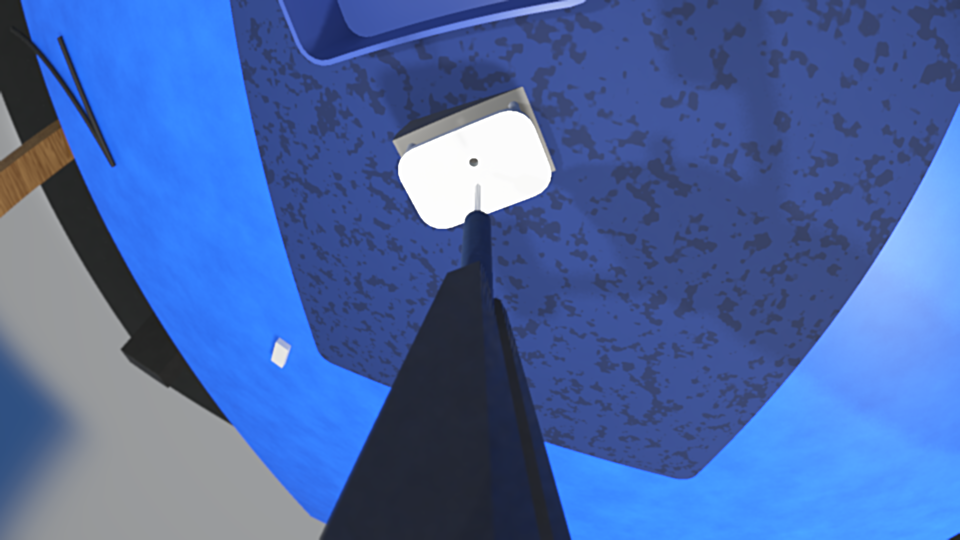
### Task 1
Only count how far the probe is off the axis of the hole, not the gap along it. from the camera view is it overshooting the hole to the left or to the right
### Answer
to the right

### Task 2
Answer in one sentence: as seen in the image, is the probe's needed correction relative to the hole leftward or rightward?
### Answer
Its needed correction is leftward.

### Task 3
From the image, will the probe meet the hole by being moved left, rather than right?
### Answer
Yes

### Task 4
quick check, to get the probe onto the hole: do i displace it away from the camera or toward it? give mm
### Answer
toward the camera, 3.3 mm

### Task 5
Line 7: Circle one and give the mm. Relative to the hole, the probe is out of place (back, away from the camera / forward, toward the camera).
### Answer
Back, away from the camera, 3.3 mm
